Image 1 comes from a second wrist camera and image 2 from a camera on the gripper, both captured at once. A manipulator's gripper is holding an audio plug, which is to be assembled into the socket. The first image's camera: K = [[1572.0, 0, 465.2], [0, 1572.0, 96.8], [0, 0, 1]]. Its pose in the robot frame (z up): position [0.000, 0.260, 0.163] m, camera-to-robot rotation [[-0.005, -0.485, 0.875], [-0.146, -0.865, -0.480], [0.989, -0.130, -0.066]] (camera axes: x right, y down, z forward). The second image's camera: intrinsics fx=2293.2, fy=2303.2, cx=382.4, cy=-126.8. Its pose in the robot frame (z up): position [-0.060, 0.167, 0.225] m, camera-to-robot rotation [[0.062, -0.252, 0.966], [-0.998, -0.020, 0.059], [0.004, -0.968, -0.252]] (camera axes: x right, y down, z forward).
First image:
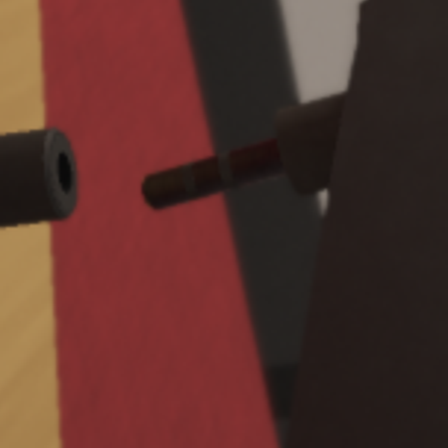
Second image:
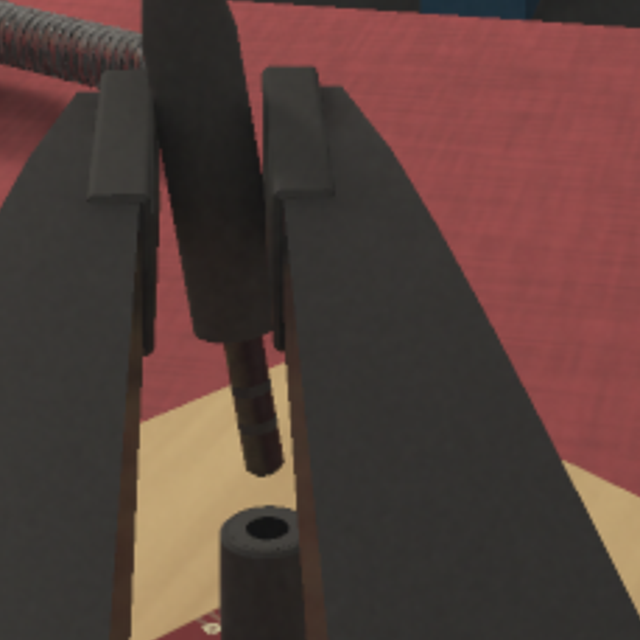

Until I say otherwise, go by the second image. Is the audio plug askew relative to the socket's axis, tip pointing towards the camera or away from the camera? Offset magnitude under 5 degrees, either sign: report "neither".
neither
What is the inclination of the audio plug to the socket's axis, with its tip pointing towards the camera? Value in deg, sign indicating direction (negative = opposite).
2
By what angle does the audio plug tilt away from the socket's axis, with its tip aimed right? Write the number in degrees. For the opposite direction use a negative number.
9
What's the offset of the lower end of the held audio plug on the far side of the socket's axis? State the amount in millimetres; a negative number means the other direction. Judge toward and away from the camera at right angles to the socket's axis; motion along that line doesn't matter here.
-5.1
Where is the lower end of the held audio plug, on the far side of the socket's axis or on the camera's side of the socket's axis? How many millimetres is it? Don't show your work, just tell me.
5.1 mm to the camera's side
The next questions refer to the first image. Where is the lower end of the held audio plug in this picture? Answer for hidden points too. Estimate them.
x=146, y=194
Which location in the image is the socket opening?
x=64, y=172
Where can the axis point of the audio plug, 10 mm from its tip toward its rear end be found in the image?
x=249, y=165
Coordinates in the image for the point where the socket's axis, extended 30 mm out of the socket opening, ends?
x=377, y=131
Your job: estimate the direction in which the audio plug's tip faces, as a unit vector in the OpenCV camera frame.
[-0.95, 0.27, 0.12]
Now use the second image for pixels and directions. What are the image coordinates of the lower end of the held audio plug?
x=265, y=469
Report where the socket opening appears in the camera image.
x=267, y=528
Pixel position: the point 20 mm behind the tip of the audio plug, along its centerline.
x=228, y=257
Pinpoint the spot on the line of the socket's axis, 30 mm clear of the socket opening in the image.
x=264, y=220
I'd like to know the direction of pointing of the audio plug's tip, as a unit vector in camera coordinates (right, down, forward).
[0.15, 0.96, 0.22]
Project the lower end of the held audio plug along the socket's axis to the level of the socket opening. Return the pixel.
x=266, y=558
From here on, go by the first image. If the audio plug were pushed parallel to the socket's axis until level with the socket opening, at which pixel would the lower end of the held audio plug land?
x=53, y=206
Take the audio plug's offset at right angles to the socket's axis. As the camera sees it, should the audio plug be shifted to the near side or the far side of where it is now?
the far side
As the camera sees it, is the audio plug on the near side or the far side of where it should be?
the near side
